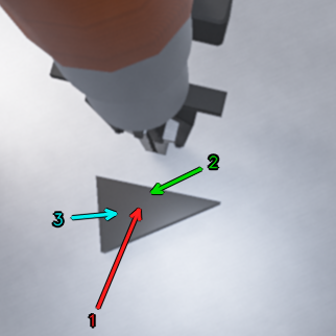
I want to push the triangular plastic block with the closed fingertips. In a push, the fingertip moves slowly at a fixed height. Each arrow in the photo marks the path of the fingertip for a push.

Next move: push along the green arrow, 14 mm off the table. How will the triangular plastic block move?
It slides along with almost no turn.
